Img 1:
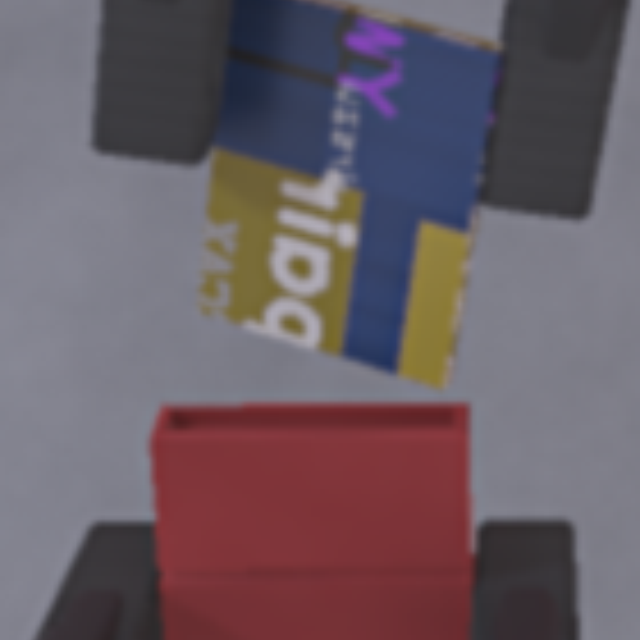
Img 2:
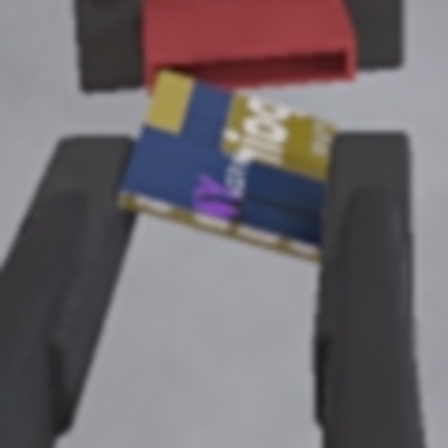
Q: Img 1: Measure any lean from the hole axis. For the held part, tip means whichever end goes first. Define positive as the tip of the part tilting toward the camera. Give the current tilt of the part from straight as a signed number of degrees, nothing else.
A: -4
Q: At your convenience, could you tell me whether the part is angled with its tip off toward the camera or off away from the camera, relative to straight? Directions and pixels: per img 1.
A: Away
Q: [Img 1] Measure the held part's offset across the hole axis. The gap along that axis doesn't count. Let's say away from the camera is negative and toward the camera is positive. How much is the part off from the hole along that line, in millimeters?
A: -1.6 mm
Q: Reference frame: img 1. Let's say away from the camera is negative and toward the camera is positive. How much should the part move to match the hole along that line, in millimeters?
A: +1.6 mm
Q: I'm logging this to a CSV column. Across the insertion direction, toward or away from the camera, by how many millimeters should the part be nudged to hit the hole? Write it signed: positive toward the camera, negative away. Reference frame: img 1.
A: 1.6
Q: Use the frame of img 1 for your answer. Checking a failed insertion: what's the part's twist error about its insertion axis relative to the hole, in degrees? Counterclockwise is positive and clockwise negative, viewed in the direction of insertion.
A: -19°
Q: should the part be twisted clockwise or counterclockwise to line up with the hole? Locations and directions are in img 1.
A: counterclockwise
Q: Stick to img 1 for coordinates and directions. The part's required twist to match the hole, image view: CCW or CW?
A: CCW
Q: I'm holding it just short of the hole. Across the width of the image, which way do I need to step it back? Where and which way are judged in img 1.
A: To the left.
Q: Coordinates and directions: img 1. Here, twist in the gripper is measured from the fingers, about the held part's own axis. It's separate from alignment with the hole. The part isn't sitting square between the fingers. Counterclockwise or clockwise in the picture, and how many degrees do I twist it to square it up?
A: Counterclockwise, 19°
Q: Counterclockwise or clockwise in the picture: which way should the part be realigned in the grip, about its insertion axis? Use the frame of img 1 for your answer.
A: counterclockwise
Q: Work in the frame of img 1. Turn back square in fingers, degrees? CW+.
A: -19°
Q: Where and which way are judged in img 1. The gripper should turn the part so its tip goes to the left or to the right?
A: So the tip goes to the right.
